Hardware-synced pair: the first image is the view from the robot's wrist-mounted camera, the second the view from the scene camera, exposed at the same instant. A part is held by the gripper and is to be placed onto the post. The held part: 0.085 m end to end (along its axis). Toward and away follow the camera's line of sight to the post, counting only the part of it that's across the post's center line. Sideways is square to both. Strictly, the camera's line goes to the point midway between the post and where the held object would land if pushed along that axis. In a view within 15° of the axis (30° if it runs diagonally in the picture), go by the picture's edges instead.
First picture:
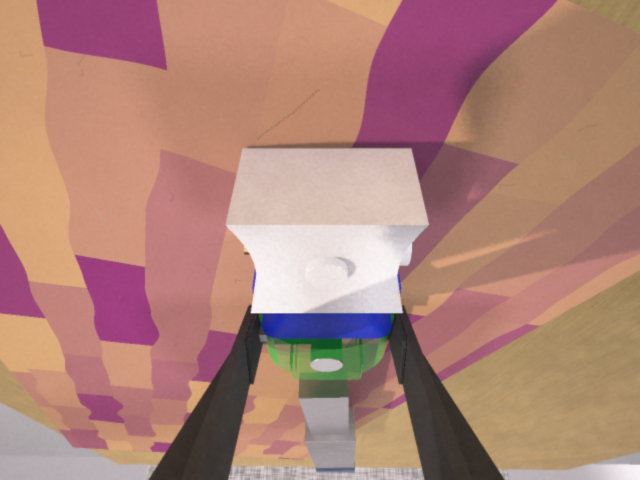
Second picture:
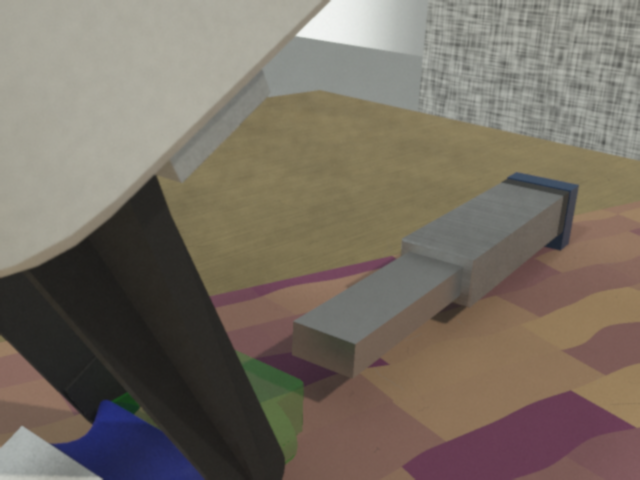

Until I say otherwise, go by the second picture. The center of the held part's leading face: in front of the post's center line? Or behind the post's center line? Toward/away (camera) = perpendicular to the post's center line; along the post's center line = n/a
behind
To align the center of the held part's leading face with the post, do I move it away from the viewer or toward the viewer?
toward
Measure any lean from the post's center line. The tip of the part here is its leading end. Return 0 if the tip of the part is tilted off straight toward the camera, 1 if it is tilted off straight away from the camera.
0
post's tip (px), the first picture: (323, 384)
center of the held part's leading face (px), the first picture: (326, 359)
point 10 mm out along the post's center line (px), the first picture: (322, 376)
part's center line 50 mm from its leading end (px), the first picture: (326, 281)
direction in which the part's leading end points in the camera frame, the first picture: [0.00, 0.65, 0.76]
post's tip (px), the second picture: (322, 349)
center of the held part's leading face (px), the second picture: (265, 388)
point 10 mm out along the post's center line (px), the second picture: (300, 364)
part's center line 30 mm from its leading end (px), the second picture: (173, 449)
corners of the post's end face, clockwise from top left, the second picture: (293, 321), (355, 344), (352, 378), (291, 354)
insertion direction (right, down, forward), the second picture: [0.56, -0.27, 0.78]
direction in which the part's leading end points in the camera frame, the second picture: [0.60, -0.30, 0.74]
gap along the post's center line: 22 mm
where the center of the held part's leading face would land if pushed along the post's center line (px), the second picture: (315, 354)
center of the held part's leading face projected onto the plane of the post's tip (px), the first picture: (328, 379)
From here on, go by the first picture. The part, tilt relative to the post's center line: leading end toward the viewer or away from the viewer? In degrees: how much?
toward, 2 degrees
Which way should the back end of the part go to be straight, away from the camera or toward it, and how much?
Toward the camera, 2 degrees.
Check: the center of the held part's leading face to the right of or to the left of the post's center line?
right
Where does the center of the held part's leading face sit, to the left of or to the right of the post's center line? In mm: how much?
right, 3 mm
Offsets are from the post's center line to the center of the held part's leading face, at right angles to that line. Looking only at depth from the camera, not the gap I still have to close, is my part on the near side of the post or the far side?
It's on the far side.
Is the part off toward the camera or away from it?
away
